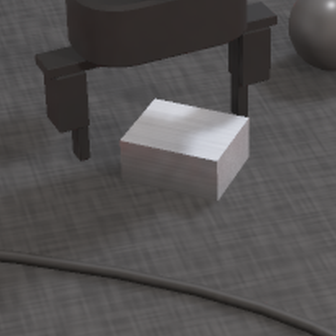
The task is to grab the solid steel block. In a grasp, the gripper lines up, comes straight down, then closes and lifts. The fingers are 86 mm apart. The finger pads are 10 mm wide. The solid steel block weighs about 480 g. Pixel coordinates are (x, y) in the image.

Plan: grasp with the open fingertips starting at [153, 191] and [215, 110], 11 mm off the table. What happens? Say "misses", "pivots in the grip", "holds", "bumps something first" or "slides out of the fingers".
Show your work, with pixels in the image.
Way in: clear.
The fingers overlap it by 14 mm from their tips.
Width at the pads: 44 mm
Once gripped, the pads press on it head-on.
Weight: about 480 g
Center of mass: [185, 148], 1 mm horizontally from the middle of where it's gripped
The pads can hold that.
Answer: holds
